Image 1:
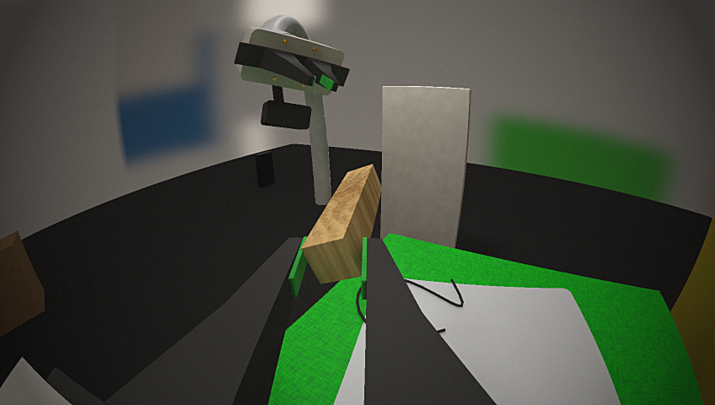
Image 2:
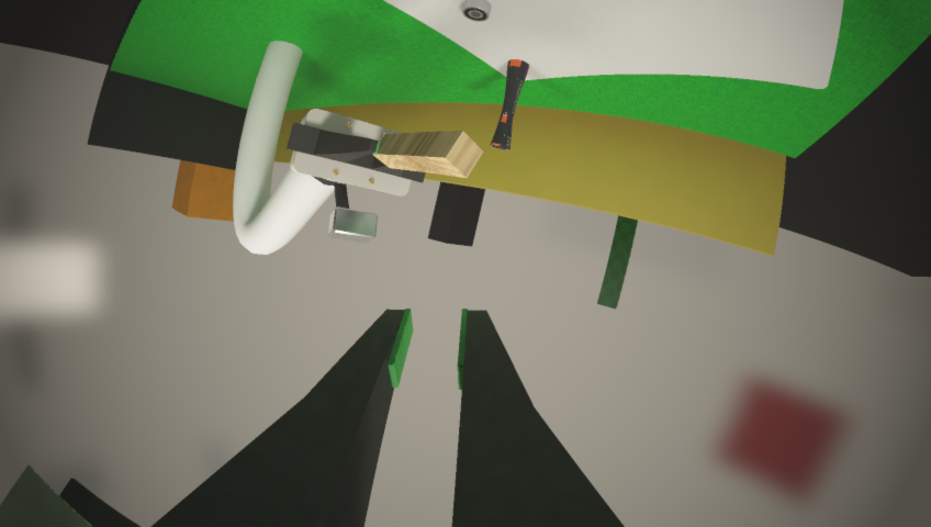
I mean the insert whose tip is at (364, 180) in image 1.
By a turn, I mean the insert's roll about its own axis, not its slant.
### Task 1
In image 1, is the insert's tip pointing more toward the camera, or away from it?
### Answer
Away
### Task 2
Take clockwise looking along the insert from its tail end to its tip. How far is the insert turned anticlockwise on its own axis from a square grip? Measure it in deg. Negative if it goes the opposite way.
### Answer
20
